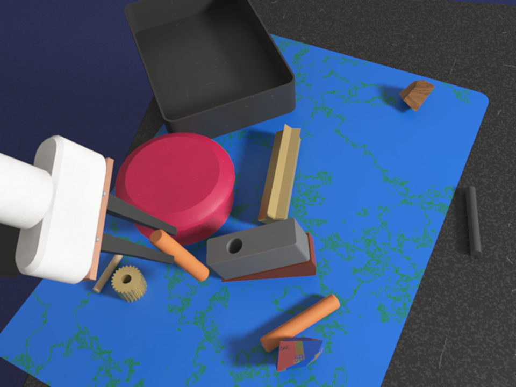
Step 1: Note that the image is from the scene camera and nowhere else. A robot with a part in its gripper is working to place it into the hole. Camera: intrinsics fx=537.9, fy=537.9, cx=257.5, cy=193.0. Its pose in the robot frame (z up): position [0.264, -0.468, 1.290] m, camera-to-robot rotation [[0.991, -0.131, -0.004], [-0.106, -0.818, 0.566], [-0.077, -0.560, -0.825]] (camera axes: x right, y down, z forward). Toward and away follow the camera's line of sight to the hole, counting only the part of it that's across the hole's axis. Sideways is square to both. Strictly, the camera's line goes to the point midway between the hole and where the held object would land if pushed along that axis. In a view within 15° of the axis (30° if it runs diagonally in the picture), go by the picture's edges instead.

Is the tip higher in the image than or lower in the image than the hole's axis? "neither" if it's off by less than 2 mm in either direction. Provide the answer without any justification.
Lower
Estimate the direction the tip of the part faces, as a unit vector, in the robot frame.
[0.32, -0.02, -0.95]
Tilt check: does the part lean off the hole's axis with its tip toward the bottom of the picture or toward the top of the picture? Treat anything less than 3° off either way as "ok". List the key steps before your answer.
Tip at [202, 274]
50 mm back along its center line: [175, 252]
If it were straight, that would be at [175, 252]
The difference has a component of 0.0 px toward the top of the picture
At about 1.18 px/mm, that's 0.0 / 1.18 = 0.0 mm
Its back end leans asin(0.0 / 50) = 0° that way
=> ok
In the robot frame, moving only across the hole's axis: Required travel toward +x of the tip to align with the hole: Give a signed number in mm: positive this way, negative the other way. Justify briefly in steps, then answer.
Move toward the bottom of the picture ≈ -39.7 mm, along [-0.76, -0.61, -0.24]
Move further from the camera ≈ -3.1 mm, along [-0.57, 0.79, -0.21]
x: -39.7 × -0.76 + -3.1 × -0.57 = 31.9 mm
=> 31.9
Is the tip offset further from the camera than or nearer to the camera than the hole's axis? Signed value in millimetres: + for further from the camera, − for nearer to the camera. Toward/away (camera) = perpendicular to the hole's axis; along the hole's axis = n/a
3.1
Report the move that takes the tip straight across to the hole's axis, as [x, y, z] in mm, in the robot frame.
[31.8, 21.6, 10.3]
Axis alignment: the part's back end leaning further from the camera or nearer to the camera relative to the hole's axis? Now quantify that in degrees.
0°
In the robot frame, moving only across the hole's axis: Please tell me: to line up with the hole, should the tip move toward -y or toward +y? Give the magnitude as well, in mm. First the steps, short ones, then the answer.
Move toward the bottom of the picture ≈ -39.7 mm, along [-0.76, -0.61, -0.24]
Move further from the camera ≈ -3.1 mm, along [-0.57, 0.79, -0.21]
y: -39.7 × -0.61 + -3.1 × 0.79 = 21.8 mm
=> 21.8 mm +y
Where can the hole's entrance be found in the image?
[234, 245]
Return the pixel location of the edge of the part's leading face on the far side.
[199, 271]
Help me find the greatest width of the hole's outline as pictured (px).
17
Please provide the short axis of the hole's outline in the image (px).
13
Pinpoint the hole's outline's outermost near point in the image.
[239, 250]
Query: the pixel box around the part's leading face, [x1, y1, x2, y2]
[197, 269, 208, 280]
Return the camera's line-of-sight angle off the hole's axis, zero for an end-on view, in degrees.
37
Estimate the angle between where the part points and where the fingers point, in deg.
15
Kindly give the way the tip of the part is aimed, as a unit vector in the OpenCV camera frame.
[0.39, 0.51, 0.77]
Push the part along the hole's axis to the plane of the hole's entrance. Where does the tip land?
[203, 275]
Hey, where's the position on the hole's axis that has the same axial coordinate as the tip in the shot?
[233, 244]
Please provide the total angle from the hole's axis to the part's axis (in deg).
0
